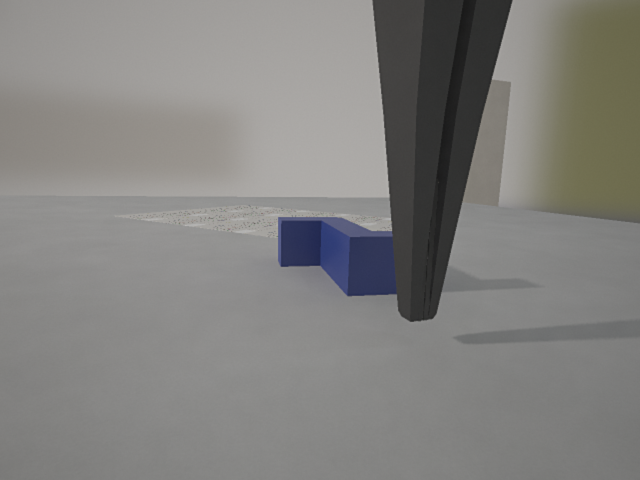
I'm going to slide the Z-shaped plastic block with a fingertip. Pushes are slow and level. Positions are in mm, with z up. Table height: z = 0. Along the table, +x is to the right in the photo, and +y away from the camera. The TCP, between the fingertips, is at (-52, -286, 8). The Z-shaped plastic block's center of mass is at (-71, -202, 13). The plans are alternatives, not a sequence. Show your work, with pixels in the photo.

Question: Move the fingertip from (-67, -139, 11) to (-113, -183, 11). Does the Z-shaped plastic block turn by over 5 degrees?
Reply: Center of mass: (343, 250)
Path: (343, 236) to (267, 246)
Looking along the push, its line passes 43 mm right of the center of mass.
Pushing on the right turns it counterclockwise.
Answer: Yes

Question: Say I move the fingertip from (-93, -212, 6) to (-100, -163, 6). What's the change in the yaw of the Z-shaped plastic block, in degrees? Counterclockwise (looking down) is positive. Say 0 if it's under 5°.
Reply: Center of mass: (343, 250)
Path: (300, 267) to (293, 248)
Looking along the push, its line passes 23 mm left of the center of mass.
Pushing on the left turns it clockwise.
Answer: -18

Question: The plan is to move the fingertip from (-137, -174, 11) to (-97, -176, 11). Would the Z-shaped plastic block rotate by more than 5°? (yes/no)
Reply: Center of mass: (343, 250)
Path: (231, 242) to (297, 245)
Looking along the push, its line passes 24 mm left of the center of mass.
Pushing on the left turns it clockwise.
Answer: yes

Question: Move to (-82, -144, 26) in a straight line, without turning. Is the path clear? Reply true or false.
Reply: Path of the gripper's tip: (416, 317) to (322, 214)
Height above the table: 8 mm to 26 mm
After 45 mm, a finger hits the Z-shaped plastic block at (380, 236).
Answer: false

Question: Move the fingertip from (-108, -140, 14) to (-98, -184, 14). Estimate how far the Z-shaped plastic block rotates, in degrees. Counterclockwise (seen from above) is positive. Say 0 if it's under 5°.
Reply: Center of mass: (343, 250)
Path: (284, 230) to (294, 241)
Looking along the push, its line passes 23 mm right of the center of mass.
Pushing on the right turns it counterclockwise.
Answer: 11

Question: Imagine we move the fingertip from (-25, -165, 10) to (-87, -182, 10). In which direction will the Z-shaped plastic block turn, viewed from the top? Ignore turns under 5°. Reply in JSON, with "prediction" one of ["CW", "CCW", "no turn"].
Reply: Center of mass: (343, 250)
Path: (413, 245) to (313, 248)
Looking along the push, its line passes 24 mm right of the center of mass.
Pushing on the right turns it counterclockwise.
Answer: {"prediction": "CCW"}

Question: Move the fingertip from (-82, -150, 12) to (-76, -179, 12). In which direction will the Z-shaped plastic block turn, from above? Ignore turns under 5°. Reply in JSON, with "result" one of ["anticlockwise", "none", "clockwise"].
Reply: Center of mass: (343, 250)
Path: (321, 236) to (332, 245)
The line of the push goes through the center of mass.
That leaves almost no lever to turn it.
Answer: {"result": "none"}
